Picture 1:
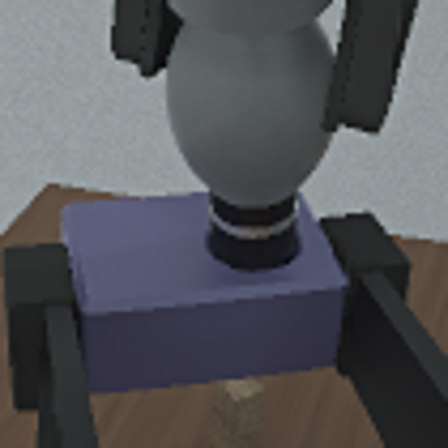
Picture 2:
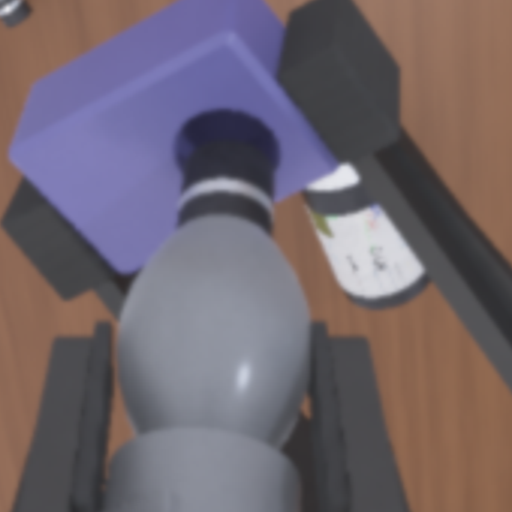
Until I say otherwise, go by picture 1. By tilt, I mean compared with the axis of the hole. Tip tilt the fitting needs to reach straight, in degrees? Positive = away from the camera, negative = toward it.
-9°
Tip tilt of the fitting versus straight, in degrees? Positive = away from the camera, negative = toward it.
+9°
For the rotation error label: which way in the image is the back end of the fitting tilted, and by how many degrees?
Left, 3°
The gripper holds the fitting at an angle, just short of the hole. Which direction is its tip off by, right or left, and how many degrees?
Right, 3 degrees
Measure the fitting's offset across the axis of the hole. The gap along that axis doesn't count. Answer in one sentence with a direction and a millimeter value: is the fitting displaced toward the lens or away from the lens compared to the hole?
It is displaced 2.0 mm toward the lens.
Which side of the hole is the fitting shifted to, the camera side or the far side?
The camera side, 2.0 mm.
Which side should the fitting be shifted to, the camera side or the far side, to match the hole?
The far side, 2.0 mm.
